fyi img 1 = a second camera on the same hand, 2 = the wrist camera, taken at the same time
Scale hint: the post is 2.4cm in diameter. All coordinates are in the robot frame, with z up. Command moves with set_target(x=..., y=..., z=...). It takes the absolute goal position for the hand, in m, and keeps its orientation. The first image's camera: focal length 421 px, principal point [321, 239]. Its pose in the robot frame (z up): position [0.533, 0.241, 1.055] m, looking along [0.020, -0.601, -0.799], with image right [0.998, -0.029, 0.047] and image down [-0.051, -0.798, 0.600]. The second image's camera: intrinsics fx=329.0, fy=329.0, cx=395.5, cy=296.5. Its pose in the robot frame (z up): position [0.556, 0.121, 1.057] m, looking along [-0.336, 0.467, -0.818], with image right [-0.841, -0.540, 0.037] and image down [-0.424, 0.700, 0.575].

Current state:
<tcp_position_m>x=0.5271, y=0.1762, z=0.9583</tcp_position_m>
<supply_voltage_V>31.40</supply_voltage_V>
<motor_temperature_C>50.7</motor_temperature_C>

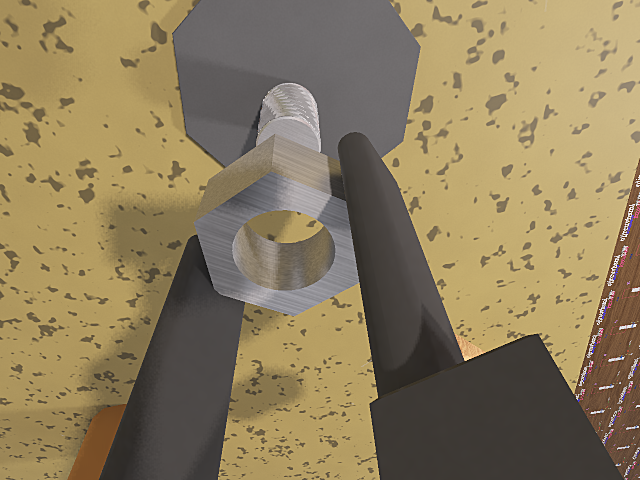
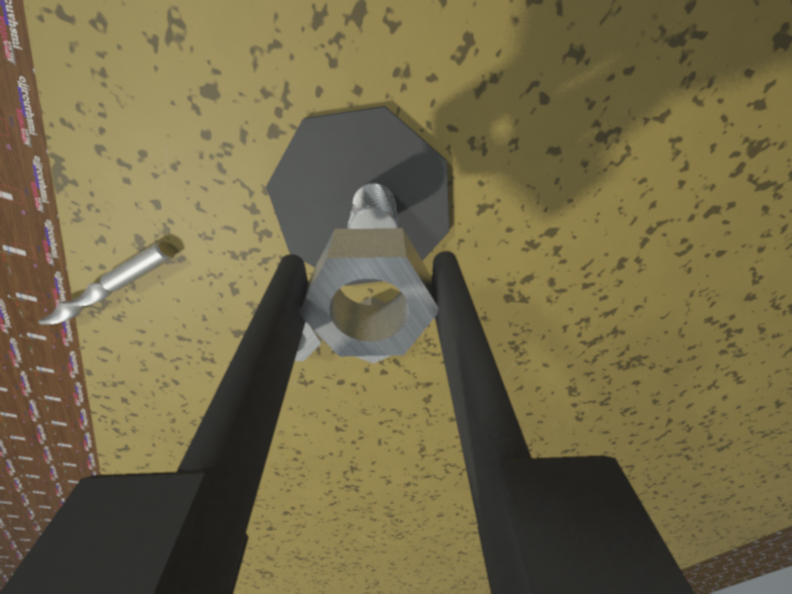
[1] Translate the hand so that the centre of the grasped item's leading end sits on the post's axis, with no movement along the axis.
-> set_target(x=0.5271, y=0.1762, z=0.9583)
